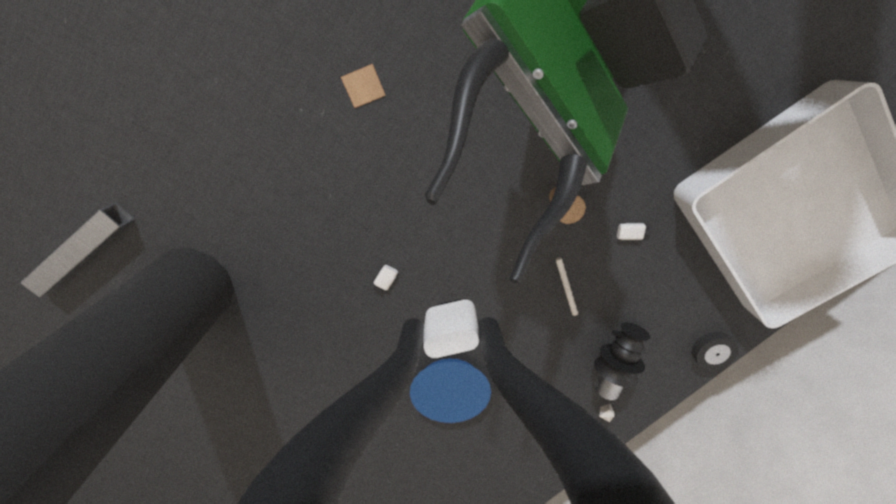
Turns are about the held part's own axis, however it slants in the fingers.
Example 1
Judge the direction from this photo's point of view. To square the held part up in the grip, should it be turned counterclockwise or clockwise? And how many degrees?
12.7 deg clockwise
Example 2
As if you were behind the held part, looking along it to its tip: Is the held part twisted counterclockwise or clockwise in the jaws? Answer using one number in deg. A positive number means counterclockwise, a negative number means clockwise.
12.7
